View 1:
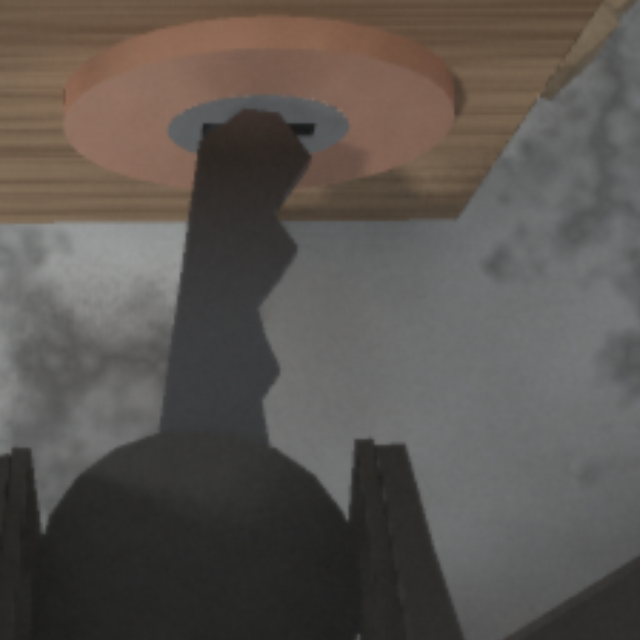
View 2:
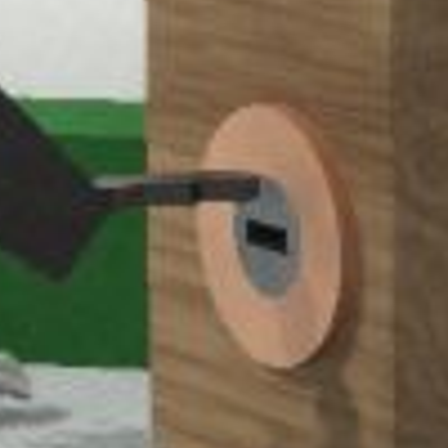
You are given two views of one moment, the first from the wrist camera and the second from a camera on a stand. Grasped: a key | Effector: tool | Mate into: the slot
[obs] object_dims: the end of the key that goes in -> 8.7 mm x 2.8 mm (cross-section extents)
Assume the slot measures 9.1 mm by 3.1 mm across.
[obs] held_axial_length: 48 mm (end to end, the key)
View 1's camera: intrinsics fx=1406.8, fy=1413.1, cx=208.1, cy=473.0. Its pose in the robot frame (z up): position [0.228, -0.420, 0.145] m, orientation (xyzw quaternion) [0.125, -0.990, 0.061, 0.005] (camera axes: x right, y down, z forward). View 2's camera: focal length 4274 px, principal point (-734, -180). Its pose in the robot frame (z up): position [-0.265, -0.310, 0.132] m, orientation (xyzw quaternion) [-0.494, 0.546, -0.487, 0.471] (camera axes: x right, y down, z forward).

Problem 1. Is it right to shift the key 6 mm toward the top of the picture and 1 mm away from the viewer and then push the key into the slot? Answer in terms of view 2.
No. That move goes the wrong way. Tilt the key's back end 8.4 degrees toward the viewer, pivoting on its tip. Shift the key 6 mm toward the bottom of the picture and 1 mm away from the viewer. Then guide it straight in.
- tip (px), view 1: (261, 117)
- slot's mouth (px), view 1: (258, 129)
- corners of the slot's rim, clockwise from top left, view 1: (202, 122), (316, 122), (312, 136), (201, 136)
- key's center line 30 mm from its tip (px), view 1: (208, 506)
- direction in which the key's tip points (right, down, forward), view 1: [0.13, -0.98, 0.12]
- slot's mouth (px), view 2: (267, 236)
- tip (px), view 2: (255, 184)
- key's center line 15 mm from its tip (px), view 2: (136, 192)
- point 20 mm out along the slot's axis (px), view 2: (120, 251)
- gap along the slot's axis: 1 mm
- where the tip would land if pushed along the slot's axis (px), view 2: (265, 183)
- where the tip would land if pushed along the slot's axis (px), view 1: (260, 99)
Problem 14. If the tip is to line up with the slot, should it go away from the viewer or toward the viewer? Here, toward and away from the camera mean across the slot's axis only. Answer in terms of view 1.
away
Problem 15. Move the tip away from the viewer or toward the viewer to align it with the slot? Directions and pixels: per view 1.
away
